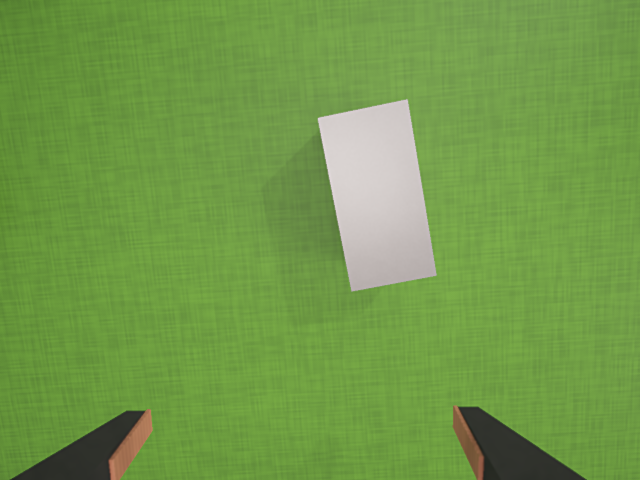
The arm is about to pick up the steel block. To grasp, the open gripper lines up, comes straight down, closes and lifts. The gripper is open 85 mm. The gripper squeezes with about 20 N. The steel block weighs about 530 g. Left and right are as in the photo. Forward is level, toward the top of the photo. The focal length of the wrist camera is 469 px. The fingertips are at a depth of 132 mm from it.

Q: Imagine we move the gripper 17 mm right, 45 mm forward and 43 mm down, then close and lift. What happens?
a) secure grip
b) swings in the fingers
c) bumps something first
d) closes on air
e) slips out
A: a
